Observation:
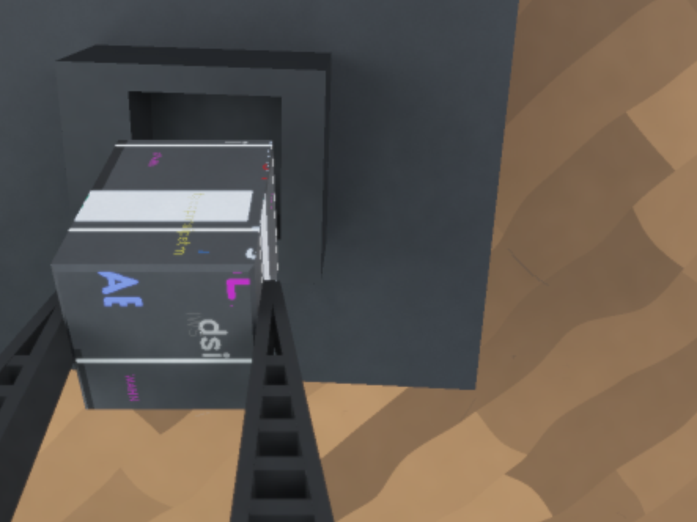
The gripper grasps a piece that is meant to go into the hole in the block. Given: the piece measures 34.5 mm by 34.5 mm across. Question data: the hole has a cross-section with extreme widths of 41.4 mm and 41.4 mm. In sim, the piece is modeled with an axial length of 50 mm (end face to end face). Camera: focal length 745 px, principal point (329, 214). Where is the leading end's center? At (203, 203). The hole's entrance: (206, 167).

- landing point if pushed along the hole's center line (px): (226, 165)
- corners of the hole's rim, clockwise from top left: (128, 91), (281, 96), (280, 240), (137, 233)
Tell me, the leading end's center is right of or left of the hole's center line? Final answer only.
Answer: right
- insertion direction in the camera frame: [0.05, -0.35, 0.94]
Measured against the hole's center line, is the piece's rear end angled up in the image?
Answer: no
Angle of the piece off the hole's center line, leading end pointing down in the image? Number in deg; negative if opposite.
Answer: -11
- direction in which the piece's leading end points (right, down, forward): [0.00, -0.53, 0.85]
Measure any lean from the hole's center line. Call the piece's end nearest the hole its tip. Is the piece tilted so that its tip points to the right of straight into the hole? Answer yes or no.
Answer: no
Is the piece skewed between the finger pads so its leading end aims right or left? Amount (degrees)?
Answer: 0°
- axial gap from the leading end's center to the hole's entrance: 31.5 mm
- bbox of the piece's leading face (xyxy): [124, 141, 274, 259]
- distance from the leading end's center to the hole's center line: 5.7 mm
